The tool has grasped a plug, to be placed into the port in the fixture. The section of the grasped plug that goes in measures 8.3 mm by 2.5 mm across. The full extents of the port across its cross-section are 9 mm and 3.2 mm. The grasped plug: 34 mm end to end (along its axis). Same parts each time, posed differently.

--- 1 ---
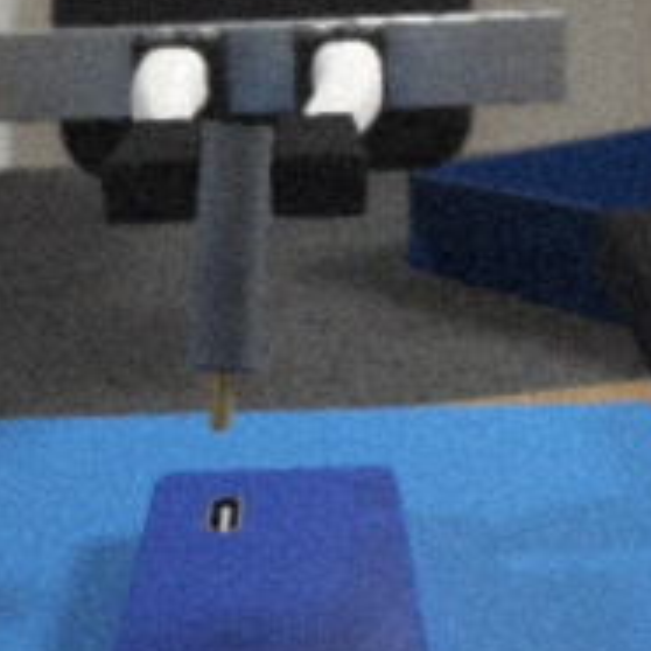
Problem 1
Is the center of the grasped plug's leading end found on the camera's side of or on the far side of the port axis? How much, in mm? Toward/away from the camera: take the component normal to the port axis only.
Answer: Camera's side, 0.2 mm
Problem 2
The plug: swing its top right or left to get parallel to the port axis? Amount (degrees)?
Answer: Left, 6.4°
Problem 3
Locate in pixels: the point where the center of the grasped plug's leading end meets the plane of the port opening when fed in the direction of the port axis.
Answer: (224, 514)

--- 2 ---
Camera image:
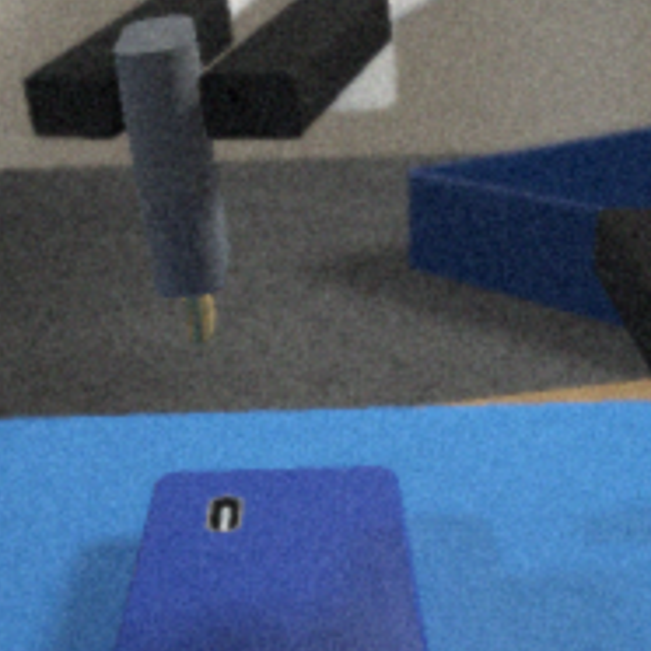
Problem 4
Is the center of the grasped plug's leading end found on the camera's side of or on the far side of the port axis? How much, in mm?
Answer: Camera's side, 0.3 mm
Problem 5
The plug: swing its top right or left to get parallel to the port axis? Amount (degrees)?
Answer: Right, 5.7°
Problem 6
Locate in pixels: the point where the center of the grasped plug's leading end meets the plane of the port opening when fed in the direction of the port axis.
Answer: (212, 515)

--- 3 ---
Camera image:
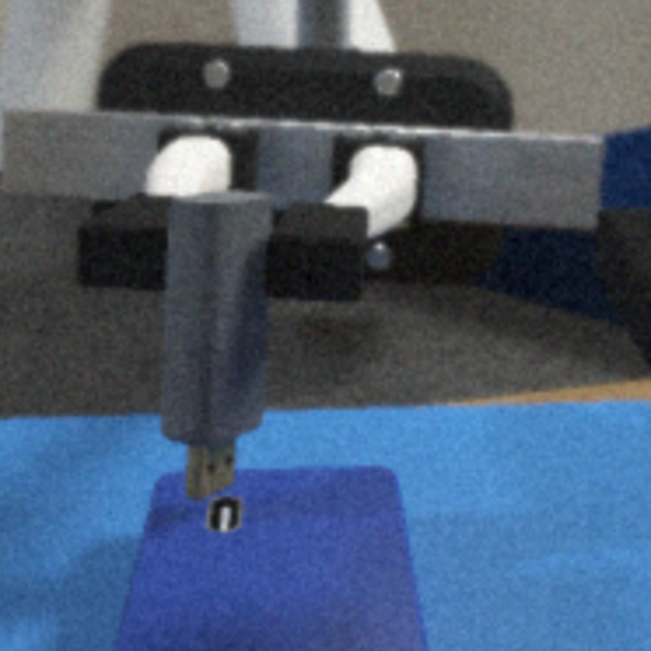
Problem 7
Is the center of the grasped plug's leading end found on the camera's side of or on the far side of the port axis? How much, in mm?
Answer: Camera's side, 0.3 mm
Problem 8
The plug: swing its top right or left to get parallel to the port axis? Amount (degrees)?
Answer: Left, 5.1°
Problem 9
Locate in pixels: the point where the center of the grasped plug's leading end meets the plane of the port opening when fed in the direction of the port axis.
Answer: (211, 515)

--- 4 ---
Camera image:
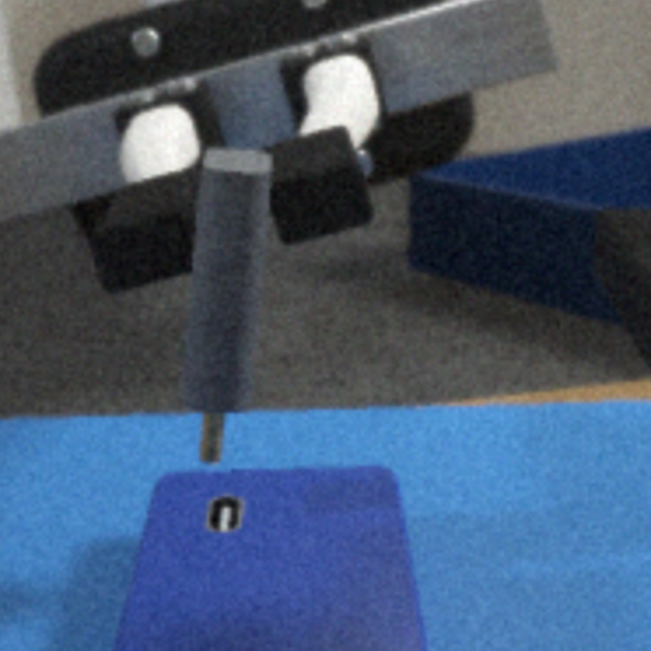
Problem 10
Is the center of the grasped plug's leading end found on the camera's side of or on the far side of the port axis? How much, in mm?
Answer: Far side, 0.5 mm
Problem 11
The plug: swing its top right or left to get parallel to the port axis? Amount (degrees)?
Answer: Left, 7.7°
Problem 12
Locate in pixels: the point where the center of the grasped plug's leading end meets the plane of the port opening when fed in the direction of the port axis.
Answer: (214, 512)
